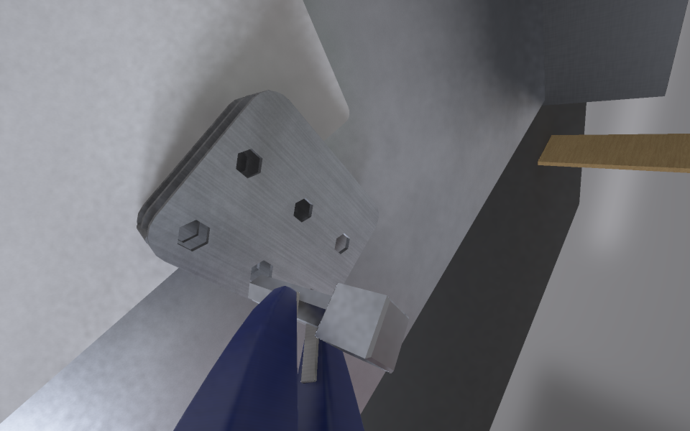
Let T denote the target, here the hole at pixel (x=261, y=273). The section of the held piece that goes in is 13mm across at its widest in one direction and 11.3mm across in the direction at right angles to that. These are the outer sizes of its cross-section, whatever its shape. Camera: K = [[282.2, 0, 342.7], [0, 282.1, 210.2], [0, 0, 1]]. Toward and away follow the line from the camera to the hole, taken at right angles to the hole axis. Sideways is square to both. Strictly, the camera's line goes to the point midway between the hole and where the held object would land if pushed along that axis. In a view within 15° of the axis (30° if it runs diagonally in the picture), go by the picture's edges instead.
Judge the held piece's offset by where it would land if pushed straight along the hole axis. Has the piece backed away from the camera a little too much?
No
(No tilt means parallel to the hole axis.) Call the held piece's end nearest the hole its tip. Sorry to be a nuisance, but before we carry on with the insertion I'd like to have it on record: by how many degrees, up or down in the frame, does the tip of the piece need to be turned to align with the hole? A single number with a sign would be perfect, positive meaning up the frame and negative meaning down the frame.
+11°
